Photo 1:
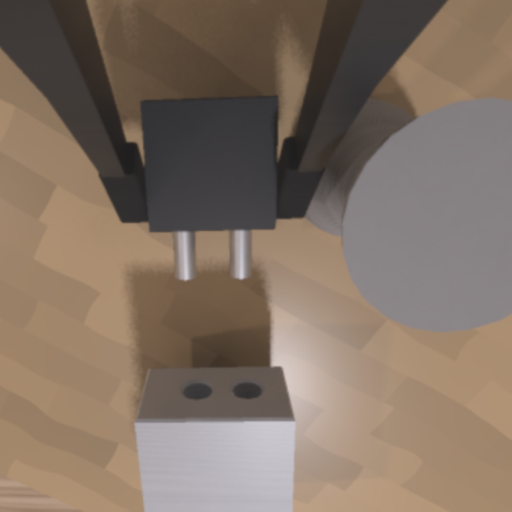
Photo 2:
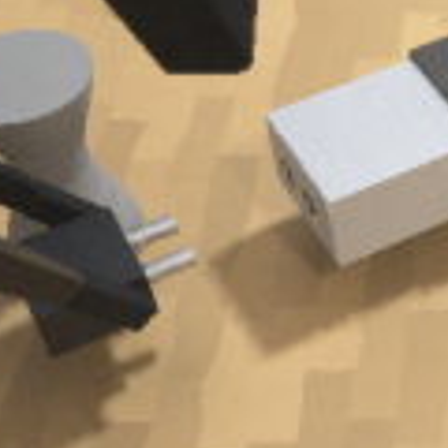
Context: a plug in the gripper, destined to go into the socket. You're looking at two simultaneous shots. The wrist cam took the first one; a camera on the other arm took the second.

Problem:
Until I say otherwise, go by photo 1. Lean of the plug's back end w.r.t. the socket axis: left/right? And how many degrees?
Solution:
right, 1°
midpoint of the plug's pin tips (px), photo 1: [213, 275]
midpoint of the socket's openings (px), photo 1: [222, 388]
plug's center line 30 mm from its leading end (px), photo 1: [210, 132]
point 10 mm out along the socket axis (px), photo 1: [221, 352]
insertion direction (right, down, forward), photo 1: [0.05, 0.94, 0.35]
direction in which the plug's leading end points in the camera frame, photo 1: [0.03, 0.94, 0.34]
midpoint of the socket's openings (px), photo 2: [298, 188]
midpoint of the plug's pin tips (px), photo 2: [183, 239]
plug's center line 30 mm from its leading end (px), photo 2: [54, 291]
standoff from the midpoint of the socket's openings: 29.1 mm
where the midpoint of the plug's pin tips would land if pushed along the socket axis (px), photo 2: [300, 191]
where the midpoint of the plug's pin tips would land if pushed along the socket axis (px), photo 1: [217, 388]
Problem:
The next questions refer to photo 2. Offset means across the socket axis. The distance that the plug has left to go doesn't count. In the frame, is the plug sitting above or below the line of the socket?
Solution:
Below
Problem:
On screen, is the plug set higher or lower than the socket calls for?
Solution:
lower
